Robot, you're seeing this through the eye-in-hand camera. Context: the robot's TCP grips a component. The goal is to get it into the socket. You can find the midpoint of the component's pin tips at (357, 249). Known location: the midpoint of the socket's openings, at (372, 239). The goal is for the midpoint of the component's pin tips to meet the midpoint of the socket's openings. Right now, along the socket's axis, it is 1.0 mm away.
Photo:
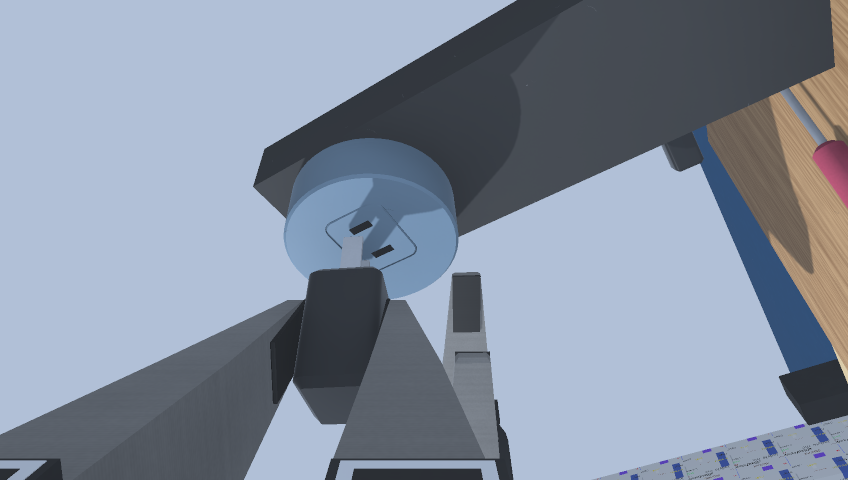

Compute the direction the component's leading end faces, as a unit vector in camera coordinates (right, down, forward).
[-0.01, -0.77, 0.64]
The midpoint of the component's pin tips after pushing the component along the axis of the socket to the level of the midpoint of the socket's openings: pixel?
(357, 247)
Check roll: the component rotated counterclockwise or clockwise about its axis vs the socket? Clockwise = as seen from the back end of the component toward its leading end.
Clockwise
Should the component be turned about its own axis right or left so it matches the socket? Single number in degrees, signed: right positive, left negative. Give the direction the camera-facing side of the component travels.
-25
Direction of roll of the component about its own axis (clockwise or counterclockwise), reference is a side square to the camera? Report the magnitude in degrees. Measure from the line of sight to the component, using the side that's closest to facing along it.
14° counterclockwise
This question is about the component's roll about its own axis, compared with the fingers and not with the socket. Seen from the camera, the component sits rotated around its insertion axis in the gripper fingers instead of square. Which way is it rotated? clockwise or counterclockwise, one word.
counterclockwise
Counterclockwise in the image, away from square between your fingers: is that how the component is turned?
Yes
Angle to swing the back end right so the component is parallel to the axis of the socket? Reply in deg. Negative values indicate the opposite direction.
1
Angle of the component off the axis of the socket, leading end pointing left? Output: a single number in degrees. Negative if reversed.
-1
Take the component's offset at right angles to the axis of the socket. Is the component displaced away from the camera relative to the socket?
Yes
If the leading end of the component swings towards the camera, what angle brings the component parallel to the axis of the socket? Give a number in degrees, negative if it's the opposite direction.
-7
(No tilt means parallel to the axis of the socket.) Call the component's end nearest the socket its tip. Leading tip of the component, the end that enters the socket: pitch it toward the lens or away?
Away
